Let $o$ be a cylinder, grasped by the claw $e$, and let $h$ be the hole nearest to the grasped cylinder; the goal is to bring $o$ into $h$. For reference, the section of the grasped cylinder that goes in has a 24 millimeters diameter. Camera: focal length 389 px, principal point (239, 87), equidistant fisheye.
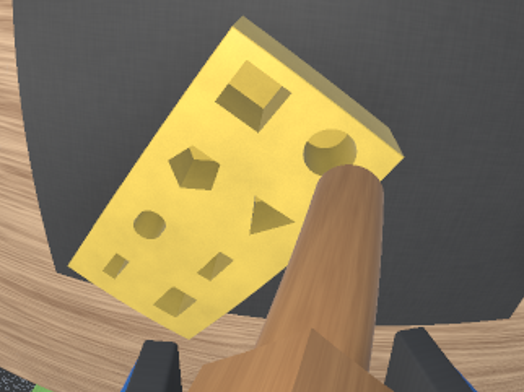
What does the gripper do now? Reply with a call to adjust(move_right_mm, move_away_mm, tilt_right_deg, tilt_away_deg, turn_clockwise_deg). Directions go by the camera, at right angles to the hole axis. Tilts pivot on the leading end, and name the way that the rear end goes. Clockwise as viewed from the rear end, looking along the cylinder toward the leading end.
adjust(-4.6, 9.6, 11, 5, 0)
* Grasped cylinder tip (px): (349, 195)
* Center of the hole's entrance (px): (330, 153)
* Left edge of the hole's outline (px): (303, 159)
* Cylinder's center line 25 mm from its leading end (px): (340, 239)
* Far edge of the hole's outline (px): (334, 176)
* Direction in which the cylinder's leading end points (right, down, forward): [0.34, -0.27, 0.90]
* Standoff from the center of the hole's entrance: 0.0502 m
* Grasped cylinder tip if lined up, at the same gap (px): (340, 219)
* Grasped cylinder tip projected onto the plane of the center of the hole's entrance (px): (336, 133)
